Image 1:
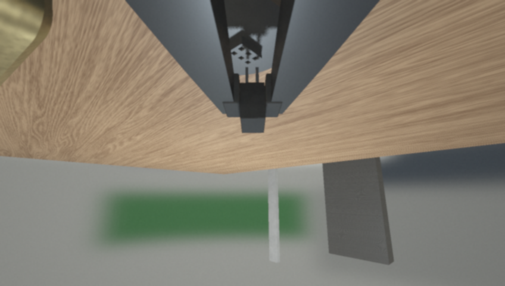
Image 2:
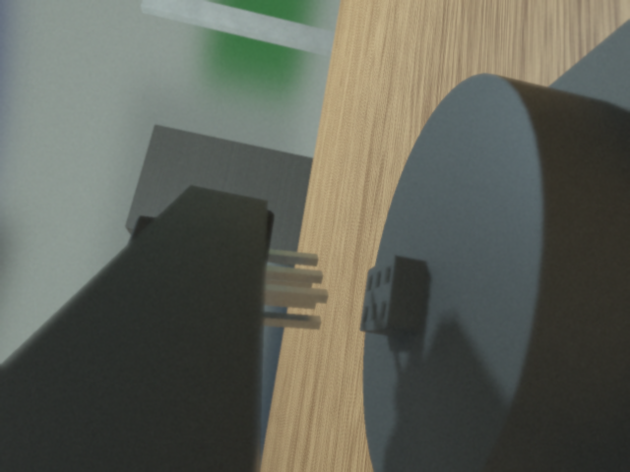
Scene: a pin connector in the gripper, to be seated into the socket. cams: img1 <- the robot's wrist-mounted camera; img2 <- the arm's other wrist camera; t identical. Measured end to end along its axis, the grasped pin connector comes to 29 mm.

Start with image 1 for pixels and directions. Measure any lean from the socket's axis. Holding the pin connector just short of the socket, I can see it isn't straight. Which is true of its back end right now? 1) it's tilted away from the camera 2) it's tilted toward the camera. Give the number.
2

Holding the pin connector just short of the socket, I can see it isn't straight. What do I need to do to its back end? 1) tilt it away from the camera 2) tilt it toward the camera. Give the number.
1

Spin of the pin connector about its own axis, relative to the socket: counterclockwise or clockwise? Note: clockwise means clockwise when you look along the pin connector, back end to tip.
clockwise

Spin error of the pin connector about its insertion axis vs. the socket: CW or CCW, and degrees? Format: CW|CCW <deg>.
CW 41

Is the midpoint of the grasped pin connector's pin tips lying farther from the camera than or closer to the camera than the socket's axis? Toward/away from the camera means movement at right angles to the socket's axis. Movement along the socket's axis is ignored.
farther

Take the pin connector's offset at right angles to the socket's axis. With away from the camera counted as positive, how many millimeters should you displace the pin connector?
-3.9 mm

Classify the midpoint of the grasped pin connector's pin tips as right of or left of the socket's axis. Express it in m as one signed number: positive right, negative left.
0.0037

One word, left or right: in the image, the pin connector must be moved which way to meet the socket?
left
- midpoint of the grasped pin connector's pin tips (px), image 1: (251, 74)
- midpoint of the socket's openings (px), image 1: (244, 56)
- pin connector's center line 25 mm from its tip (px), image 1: (252, 117)
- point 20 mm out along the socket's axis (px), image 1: (244, 92)
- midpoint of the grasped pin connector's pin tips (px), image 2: (318, 290)
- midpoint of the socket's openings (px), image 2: (376, 295)
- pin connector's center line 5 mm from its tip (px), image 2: (287, 287)
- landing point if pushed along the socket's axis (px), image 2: (367, 299)
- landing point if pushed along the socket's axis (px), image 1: (251, 60)

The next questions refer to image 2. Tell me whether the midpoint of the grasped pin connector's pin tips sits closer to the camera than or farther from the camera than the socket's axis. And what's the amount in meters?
farther, 0.0053 m

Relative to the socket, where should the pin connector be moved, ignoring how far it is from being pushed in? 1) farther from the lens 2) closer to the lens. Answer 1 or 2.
2
